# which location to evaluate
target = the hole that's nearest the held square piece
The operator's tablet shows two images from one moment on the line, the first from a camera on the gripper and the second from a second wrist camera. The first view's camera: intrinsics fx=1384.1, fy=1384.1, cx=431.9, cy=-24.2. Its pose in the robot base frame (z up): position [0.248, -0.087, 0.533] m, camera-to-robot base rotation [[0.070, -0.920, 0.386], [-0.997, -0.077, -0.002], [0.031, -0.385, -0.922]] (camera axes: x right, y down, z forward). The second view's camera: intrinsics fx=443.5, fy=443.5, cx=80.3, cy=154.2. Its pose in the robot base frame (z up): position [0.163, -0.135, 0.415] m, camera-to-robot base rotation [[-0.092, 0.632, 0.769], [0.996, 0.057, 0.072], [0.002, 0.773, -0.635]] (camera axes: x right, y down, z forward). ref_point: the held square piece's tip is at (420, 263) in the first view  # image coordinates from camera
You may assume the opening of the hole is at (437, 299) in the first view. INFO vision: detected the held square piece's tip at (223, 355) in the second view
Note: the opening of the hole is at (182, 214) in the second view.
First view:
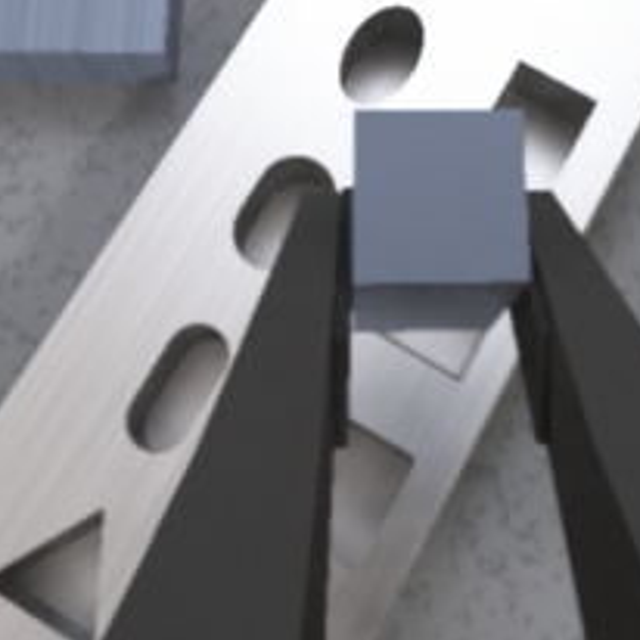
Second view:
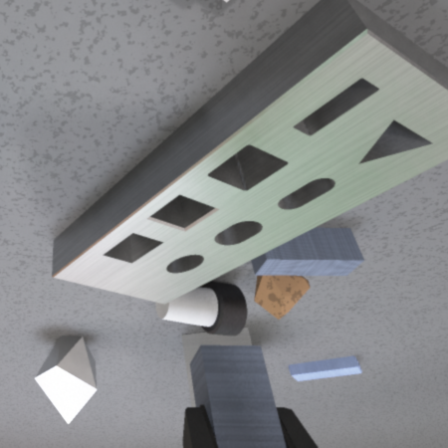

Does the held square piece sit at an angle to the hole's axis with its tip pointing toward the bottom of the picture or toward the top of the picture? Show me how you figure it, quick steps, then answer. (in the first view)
Tip at (420, 263)
30 mm back along its center line: (434, 212)
If it were straight, that would be at (429, 196)
The difference has a component of 15.3 px toward the bottom of the picture
At about 11.24 px/mm, that's 15.3 / 11.24 = 1.4 mm
Its tail end leans asin(1.4 / 30) = 3° that way, so its tip points toward the top of the picture
Answer: Up
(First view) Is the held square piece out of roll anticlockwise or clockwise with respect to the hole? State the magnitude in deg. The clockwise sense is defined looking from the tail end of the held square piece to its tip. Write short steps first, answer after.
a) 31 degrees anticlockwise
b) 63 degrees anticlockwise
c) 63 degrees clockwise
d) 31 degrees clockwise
Across its tip, its midline runs from (354, 264) to (487, 262)
Matched to the hole, that would run from (363, 229) to (479, 296)
So it's rolled about 31° anticlockwise
Answer: a
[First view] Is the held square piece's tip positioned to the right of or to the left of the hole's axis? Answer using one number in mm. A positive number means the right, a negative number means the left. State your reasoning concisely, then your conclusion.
Tip at (420, 263), hole at (437, 299)
Gap along the axis ≈ 43.3 mm
Pushed straight in, it lands at (413, 324)
Its miss has a component of 23.6 px to the left
Scale that way ≈ 7.28 px/mm
Offset = 23.6 / 7.28 = 3.2 mm
Answer: -3.2
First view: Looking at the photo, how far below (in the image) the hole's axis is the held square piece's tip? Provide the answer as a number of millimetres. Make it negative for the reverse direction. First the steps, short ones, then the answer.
Tip at (420, 263), hole at (437, 299)
Gap along the axis ≈ 43.3 mm
Pushed straight in, it lands at (413, 324)
Its miss has a component of 25.1 px toward the bottom of the picture
Scale that way ≈ 7.4 px/mm
Offset = 25.1 / 7.4 = 3.4 mm
Answer: 3.4
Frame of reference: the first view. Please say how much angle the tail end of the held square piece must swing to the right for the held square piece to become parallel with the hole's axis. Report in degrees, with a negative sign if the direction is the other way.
-1
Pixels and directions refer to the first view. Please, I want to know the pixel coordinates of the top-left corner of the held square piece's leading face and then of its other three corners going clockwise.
(354, 197), (485, 196), (489, 330), (354, 332)
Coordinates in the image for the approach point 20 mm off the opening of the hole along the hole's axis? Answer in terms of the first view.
(442, 272)
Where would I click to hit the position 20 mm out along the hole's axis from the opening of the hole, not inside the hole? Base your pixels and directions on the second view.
(192, 273)
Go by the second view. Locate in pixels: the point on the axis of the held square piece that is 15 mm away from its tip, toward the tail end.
(236, 424)
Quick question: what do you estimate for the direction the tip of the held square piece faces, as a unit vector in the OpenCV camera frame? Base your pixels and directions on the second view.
[0.01, -0.74, 0.67]
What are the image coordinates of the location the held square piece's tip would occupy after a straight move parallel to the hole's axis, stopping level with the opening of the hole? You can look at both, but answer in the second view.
(195, 208)
